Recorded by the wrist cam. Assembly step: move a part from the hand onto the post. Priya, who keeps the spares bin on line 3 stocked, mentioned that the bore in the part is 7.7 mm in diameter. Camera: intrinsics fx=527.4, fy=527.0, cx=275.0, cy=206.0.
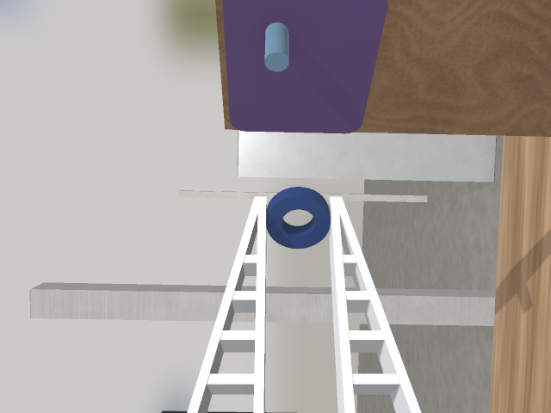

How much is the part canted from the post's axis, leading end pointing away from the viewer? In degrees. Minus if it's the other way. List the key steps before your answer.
If it were straight, the part would be seen about 54° from end-on
It's seen about 35° from end-on
Its back end leans 54 - 35 = 19° toward the viewer, so its leading end points away from the viewer
Final answer: 19
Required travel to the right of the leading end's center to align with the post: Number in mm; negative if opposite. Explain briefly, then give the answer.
Leading end at (297, 212), post at (276, 62)
Gap along the axis ≈ 55.0 mm
Pushed straight on, it lands at (294, 62)
Its miss has a component of 17.5 px to the right
Scale that way ≈ 3.38 px/mm
Offset = 17.5 / 3.38 = 5.2 mm
Final answer: -5.2
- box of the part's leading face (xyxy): [266, 186, 328, 237]
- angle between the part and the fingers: 26°
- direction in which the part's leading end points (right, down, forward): [0.00, -0.56, 0.83]
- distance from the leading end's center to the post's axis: 5.2 mm
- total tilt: 20°
